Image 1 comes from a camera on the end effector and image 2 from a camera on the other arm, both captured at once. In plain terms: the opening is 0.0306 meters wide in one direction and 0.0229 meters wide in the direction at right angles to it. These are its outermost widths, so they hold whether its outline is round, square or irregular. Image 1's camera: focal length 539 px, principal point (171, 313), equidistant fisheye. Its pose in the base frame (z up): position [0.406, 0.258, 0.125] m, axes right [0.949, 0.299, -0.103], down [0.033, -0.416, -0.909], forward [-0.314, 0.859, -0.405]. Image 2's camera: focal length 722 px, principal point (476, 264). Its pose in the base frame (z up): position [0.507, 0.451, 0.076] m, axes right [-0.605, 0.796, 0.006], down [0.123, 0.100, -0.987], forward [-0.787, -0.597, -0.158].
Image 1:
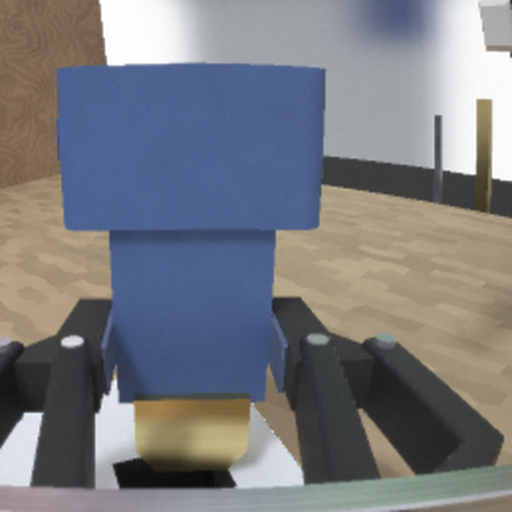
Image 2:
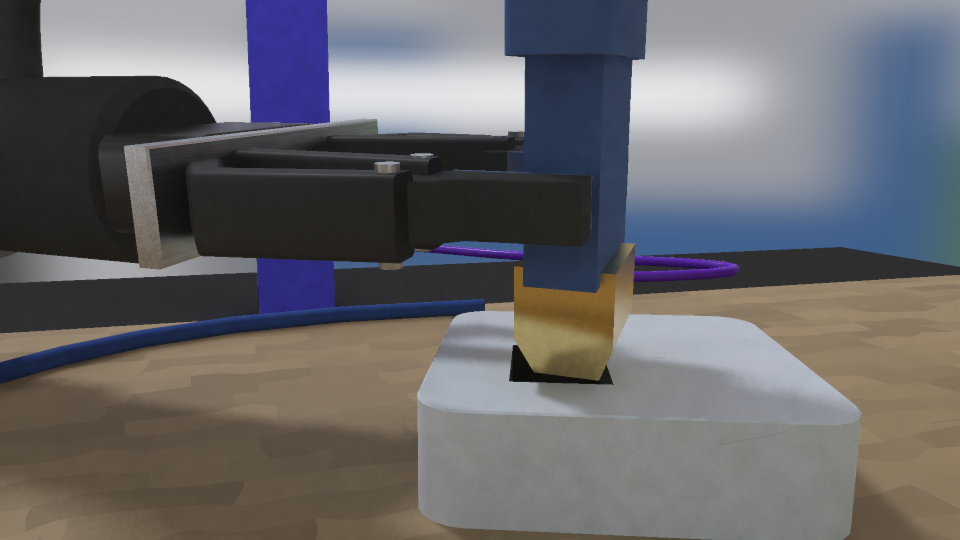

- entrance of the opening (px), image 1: (172, 475)
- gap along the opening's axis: 3 mm
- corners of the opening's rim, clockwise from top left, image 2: (512, 344), (600, 347), (613, 384), (508, 381)
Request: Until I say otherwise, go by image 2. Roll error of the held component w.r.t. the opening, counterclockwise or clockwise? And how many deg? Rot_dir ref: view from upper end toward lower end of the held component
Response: 15° clockwise
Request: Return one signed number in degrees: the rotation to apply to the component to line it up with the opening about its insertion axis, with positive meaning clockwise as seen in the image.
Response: -15
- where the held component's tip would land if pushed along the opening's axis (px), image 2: (575, 371)
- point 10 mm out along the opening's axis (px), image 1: (168, 447)
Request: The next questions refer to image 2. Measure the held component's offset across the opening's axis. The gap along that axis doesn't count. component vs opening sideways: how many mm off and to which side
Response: 4 mm, right
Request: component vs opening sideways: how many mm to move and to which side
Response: 4 mm, left
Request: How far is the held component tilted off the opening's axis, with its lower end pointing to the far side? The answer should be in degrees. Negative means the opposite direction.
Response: 5
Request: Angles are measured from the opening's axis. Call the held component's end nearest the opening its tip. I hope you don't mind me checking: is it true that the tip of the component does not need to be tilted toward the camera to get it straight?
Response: No
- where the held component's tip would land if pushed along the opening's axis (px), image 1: (191, 462)
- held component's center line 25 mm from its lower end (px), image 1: (190, 379)
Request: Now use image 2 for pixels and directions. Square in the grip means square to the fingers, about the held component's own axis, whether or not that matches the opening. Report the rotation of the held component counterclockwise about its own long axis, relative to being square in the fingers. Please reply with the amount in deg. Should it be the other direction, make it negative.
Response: 0
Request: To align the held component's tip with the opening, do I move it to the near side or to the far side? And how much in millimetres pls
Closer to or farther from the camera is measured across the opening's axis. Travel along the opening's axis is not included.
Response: 6 mm to the far side
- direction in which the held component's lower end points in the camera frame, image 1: [0.01, 0.92, 0.39]
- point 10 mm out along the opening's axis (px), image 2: (559, 322)
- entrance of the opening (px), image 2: (558, 362)
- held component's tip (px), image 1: (190, 454)
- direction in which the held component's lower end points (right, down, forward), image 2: [0.01, 0.97, 0.25]
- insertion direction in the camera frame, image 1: [0.10, 0.91, 0.40]
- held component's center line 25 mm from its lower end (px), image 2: (578, 255)
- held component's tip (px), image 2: (575, 360)
